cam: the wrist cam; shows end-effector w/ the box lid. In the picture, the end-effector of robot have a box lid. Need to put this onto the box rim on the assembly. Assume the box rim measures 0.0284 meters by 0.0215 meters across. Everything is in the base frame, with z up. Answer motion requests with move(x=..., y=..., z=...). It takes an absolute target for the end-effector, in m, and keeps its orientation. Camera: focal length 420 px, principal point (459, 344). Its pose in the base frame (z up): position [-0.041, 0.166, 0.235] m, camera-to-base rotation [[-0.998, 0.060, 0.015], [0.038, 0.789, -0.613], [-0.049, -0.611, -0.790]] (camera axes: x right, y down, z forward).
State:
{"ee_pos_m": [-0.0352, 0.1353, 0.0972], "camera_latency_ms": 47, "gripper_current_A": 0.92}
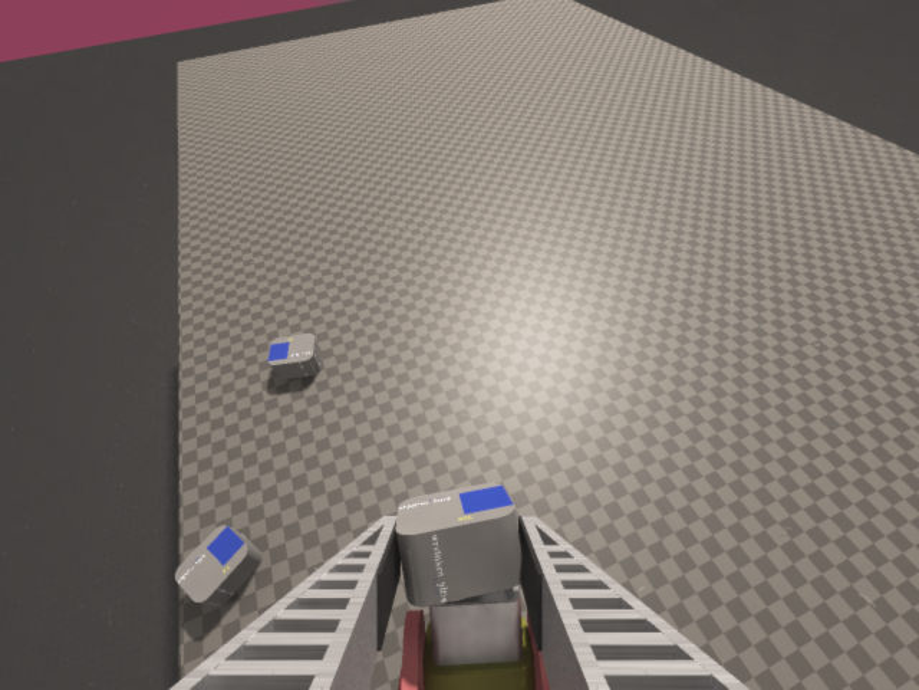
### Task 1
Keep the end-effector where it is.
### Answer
move(x=-0.0352, y=0.1353, z=0.0972)
